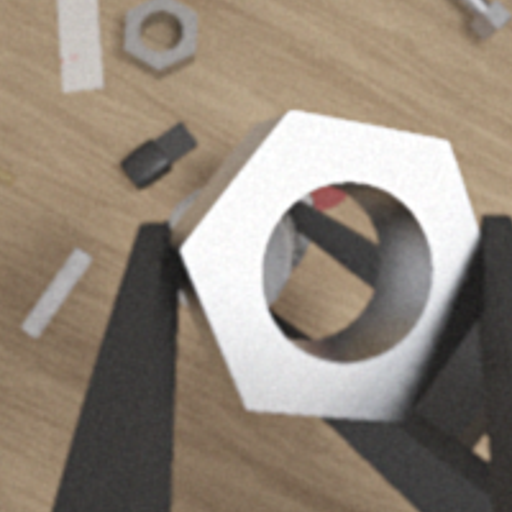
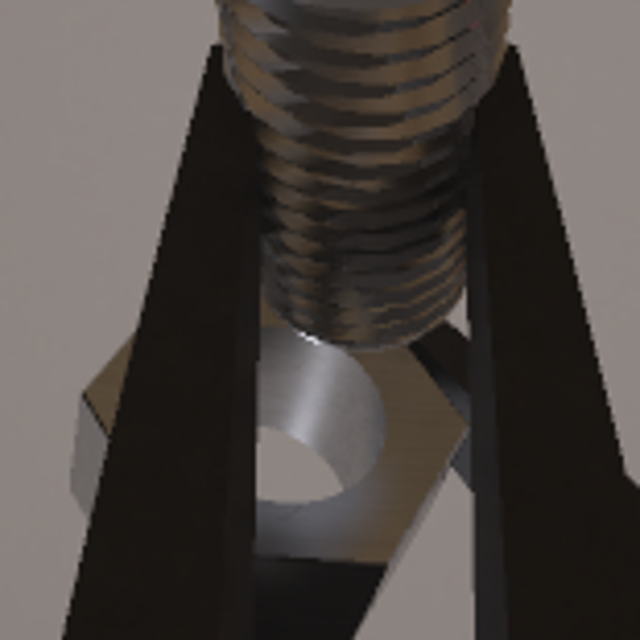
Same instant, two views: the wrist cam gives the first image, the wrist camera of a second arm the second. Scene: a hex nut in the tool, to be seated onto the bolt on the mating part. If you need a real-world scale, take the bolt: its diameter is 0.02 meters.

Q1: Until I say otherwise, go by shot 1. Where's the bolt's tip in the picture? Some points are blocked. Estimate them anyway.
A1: (224, 255)

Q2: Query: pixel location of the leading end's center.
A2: (305, 261)

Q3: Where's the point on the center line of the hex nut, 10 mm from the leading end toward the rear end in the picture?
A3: (329, 267)

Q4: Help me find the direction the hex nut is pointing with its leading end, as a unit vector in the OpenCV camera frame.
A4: [-0.31, -0.09, 0.94]

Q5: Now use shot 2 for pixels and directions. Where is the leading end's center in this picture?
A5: (280, 410)

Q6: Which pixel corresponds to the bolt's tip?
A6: (362, 255)

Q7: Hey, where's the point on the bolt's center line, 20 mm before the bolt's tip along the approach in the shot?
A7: (363, 353)

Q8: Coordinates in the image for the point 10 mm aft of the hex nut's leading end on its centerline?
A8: (262, 468)

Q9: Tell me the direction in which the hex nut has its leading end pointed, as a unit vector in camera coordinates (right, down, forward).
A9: [0.22, -0.72, -0.65]

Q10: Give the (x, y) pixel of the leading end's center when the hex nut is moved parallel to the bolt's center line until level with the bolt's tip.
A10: (271, 348)

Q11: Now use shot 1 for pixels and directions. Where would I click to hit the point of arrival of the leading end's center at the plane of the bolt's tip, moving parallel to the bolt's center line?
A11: (307, 250)

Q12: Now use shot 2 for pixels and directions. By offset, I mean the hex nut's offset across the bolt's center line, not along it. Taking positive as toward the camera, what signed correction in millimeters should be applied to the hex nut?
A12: -8.5 mm

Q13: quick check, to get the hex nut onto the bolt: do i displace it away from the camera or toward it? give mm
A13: away from the camera, 8.5 mm

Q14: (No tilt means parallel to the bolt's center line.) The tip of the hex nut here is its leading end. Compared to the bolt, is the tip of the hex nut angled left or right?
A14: Right.

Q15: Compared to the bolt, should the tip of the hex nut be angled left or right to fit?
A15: Left.

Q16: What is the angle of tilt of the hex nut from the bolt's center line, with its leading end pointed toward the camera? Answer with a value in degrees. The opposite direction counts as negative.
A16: -12.1

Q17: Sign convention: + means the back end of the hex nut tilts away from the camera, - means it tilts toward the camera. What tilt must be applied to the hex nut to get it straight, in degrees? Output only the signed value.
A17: +12.1
